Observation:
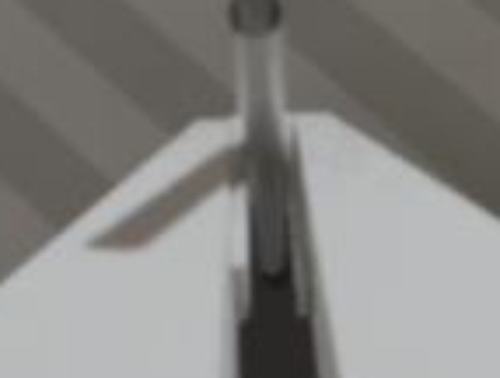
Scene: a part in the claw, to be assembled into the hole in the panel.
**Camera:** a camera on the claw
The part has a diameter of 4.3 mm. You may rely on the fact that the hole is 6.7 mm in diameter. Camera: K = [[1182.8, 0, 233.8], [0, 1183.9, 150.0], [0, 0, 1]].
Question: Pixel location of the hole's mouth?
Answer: [277, 273]
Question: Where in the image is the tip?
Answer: [271, 263]
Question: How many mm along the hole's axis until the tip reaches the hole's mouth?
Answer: Unclear from nearly end-on: roughly 0 to 19 mm. A look from the side would settle it.
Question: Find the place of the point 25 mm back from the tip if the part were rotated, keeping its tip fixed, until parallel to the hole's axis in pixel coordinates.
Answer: [254, 254]
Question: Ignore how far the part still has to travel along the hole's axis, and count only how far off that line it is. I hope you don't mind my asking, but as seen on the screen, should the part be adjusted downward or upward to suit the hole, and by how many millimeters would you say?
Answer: Downward, 1.7 mm
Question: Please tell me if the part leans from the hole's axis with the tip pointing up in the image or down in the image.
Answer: down
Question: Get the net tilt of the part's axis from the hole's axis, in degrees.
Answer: 7
